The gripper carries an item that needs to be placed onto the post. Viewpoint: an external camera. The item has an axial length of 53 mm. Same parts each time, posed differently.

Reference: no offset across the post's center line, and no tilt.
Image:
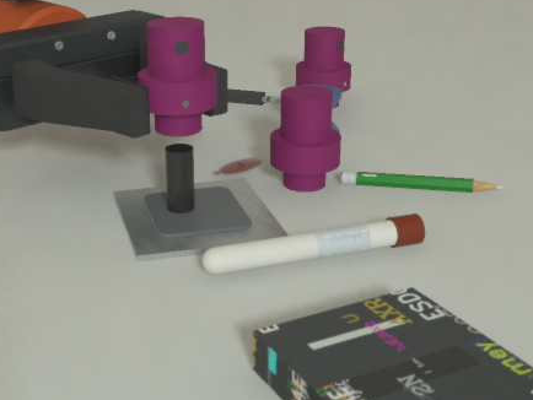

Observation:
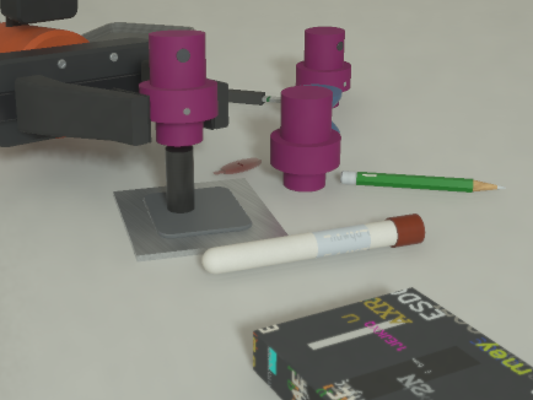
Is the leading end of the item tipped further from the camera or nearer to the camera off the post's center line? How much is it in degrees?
5 degrees nearer
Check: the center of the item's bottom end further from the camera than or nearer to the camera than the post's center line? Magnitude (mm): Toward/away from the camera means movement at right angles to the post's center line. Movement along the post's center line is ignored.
0.5 mm nearer
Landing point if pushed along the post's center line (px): (179, 148)

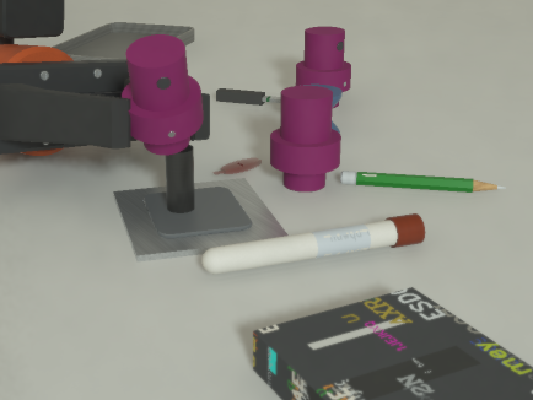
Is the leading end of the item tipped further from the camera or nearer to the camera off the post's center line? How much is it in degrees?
20 degrees further
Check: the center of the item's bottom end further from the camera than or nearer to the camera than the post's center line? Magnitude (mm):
0.4 mm further
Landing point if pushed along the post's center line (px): (167, 148)

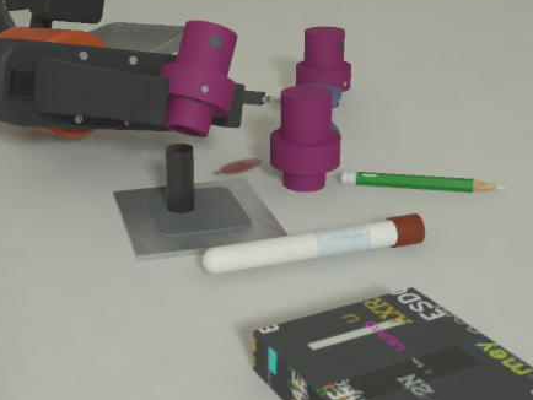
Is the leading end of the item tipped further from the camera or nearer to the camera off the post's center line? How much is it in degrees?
29 degrees nearer
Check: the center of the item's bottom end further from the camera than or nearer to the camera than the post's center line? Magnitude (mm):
4.6 mm further
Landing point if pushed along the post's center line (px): (185, 144)

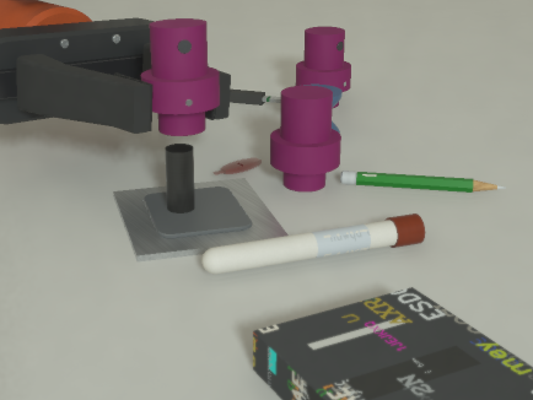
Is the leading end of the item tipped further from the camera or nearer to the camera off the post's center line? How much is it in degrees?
2 degrees nearer
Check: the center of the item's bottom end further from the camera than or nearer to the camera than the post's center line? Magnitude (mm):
3.0 mm further
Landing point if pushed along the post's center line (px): (182, 146)

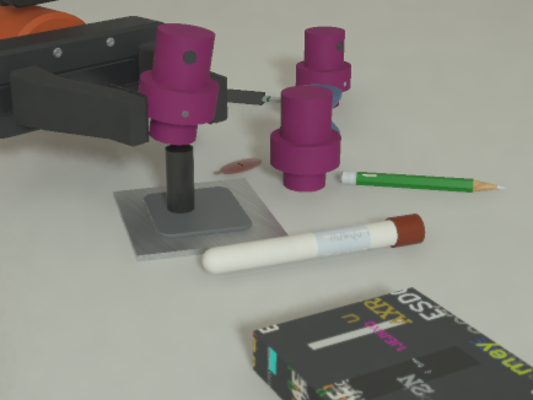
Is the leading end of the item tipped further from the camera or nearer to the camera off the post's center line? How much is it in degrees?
1 degree further
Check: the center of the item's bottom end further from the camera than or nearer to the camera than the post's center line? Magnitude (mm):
3.7 mm nearer
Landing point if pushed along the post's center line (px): (172, 150)

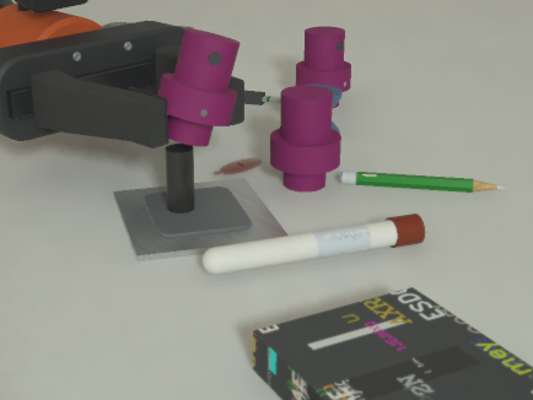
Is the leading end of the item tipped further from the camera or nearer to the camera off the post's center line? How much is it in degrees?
6 degrees nearer
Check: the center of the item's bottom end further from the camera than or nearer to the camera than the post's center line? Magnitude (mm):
2.9 mm further
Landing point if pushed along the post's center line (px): (185, 146)
